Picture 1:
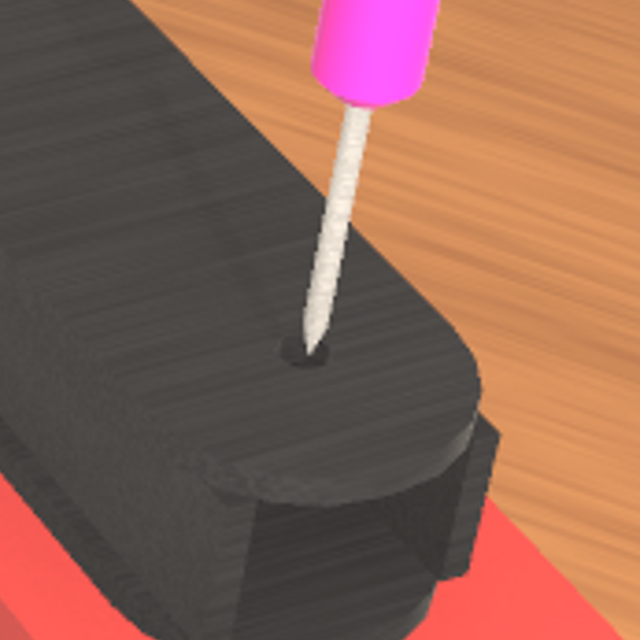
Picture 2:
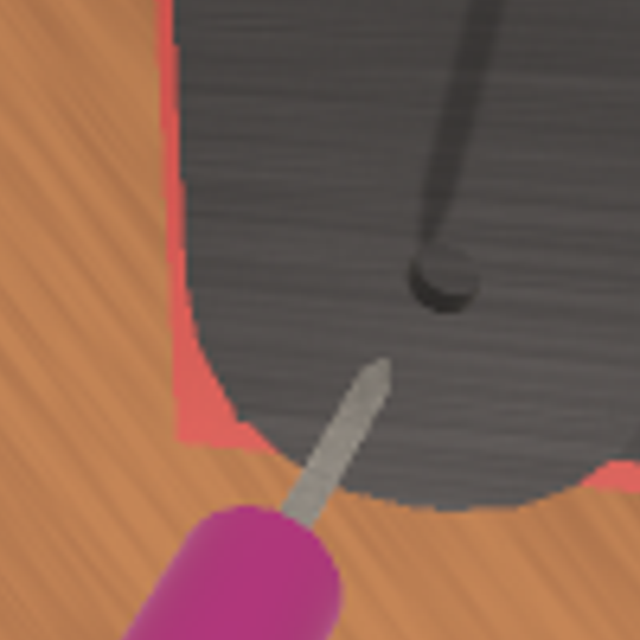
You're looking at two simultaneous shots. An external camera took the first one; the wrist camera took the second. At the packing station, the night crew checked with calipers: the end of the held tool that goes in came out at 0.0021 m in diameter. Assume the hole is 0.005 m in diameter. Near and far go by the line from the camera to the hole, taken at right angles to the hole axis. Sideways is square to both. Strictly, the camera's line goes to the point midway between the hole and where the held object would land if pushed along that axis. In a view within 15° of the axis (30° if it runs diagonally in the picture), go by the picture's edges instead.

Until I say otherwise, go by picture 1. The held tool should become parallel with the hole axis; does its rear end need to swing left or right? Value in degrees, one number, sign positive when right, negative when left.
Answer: 0

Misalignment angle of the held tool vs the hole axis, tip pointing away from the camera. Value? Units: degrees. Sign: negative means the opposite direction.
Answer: 0

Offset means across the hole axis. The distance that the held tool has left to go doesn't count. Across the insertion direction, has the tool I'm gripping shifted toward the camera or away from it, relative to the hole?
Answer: It has shifted toward the camera.

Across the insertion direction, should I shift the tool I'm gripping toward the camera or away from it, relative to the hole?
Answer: I should shift it away from the camera.
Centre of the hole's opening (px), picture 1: (304, 351)
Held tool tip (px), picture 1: (309, 352)
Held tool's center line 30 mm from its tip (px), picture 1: (366, 73)
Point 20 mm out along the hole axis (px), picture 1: (340, 171)
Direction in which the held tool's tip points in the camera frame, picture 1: [-0.03, 0.77, 0.64]
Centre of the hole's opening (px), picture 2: (443, 279)
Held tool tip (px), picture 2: (386, 360)
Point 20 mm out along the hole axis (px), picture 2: (370, 408)
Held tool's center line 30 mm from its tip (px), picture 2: (260, 581)
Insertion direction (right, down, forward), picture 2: [0.36, -0.31, 0.88]
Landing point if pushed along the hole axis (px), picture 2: (400, 336)
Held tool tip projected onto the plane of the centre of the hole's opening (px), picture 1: (302, 387)
